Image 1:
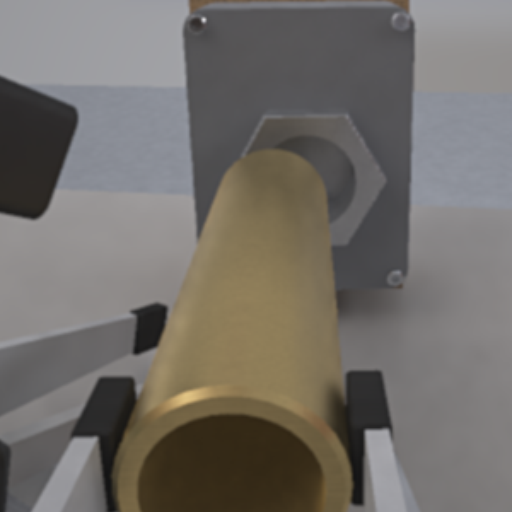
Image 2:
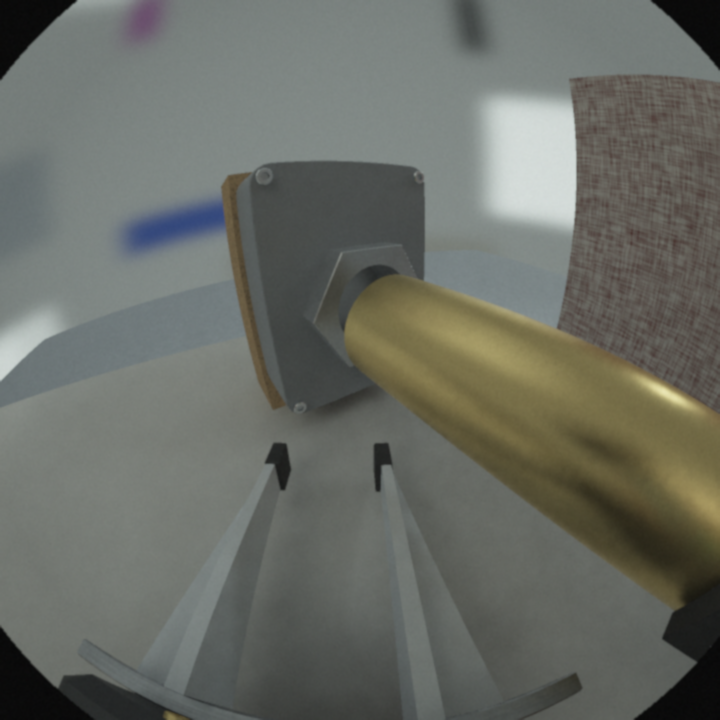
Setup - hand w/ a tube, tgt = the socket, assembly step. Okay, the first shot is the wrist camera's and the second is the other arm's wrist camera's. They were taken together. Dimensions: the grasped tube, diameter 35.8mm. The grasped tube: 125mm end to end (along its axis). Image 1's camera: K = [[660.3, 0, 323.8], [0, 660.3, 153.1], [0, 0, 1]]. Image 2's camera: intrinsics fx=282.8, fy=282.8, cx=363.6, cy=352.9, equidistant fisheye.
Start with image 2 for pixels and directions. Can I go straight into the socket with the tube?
Not yet. Shift the tube 4.5 mm up in the image and 10.8 mm farther from the camera. Then push it straight in.
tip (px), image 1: (272, 201)
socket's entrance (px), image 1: (307, 183)
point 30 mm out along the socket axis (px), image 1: (307, 212)
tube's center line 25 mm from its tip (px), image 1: (268, 231)
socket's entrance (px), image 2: (375, 306)
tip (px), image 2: (390, 326)
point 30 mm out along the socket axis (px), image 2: (424, 329)
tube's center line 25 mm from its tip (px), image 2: (445, 356)
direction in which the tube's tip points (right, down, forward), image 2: [-0.54, -0.39, 0.74]
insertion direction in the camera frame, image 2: [-0.54, -0.39, 0.74]
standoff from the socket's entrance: 25.1 mm
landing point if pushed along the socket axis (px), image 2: (352, 307)
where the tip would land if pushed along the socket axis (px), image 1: (275, 177)
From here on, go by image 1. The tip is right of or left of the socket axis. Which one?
left
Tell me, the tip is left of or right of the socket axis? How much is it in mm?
11.6 mm left
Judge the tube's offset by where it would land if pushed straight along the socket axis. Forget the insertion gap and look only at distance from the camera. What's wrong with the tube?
Too close to the camera.
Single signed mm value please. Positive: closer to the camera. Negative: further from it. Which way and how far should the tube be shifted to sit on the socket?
-1.4
